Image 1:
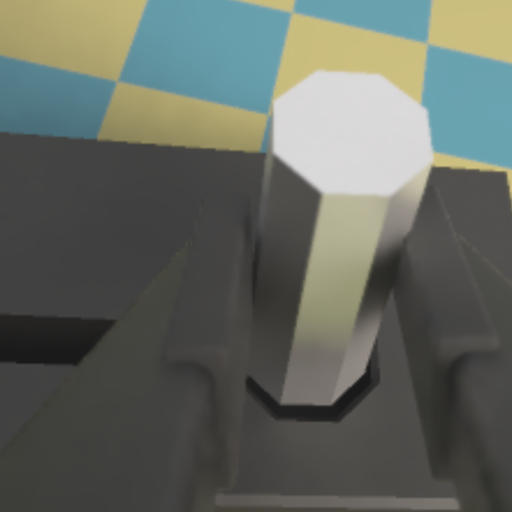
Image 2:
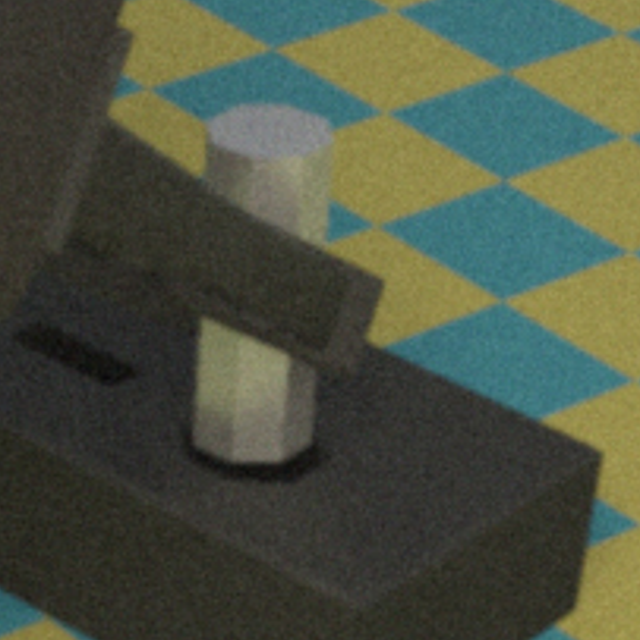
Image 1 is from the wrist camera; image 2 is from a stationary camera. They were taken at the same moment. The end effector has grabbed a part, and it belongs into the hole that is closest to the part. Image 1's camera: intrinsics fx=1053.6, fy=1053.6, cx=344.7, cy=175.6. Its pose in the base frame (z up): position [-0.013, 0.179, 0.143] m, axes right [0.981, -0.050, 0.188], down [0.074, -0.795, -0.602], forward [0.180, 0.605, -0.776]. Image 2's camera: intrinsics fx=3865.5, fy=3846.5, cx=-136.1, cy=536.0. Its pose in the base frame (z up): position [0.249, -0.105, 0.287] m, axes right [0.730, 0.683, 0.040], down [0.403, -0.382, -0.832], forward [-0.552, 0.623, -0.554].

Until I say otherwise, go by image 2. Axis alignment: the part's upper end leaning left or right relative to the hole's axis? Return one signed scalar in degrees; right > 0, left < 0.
-2
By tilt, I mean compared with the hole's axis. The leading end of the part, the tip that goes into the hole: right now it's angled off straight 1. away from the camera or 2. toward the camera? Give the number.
2
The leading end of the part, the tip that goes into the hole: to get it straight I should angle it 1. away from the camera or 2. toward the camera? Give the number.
1
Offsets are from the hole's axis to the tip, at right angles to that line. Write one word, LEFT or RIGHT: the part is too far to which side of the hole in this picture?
LEFT
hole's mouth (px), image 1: x=305, y=351
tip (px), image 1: x=304, y=349
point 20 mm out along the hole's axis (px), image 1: x=334, y=266
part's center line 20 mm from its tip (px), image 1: x=323, y=262
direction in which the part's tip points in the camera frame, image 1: [-0.14, 0.61, 0.78]
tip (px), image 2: x=249, y=432
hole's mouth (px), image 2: x=254, y=442
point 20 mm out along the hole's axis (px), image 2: x=270, y=308
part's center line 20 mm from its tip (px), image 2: x=259, y=294
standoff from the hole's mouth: 2 mm
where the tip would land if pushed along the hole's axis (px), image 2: x=248, y=443
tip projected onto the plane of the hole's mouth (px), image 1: x=302, y=356
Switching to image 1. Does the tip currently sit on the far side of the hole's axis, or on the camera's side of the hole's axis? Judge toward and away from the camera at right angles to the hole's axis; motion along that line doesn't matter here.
camera's side
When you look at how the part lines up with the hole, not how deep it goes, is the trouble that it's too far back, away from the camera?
No
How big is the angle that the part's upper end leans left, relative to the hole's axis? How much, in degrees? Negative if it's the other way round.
+3
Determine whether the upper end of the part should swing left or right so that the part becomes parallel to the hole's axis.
right
